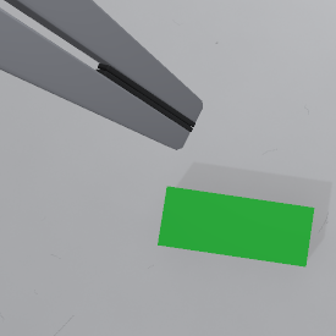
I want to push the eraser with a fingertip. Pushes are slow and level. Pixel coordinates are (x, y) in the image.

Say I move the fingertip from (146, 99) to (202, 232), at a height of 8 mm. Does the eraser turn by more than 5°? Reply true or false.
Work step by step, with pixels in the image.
In the image, it goes mostly down.
The center of mass is at (237, 226).
The push's line passes left of the center of mass.
Pushing down, left of the center of mass, turns it counterclockwise.
Answer: true
